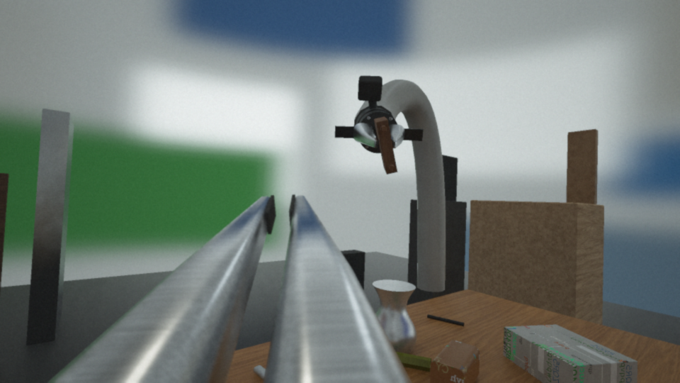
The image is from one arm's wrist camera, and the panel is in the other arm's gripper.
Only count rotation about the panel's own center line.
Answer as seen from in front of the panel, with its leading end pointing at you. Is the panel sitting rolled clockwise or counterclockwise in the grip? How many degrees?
Counterclockwise, 15°
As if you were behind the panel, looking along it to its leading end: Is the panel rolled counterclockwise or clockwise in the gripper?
Clockwise
